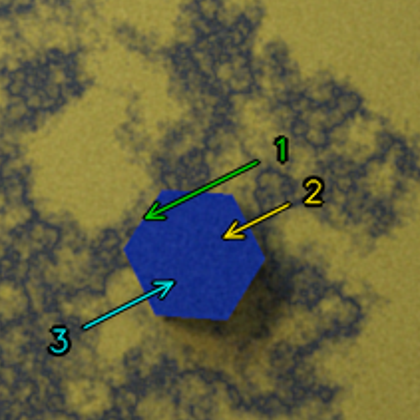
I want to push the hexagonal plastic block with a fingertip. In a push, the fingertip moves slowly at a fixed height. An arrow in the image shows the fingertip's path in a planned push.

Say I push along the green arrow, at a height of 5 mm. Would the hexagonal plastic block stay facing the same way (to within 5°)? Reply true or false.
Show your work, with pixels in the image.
The push goes from (257, 162) to (146, 217).
In the image, it goes mostly left.
The center of mass is at (192, 254).
The push's line passes above the center of mass.
Pushing left, above the center of mass, turns it counterclockwise.
Answer: false
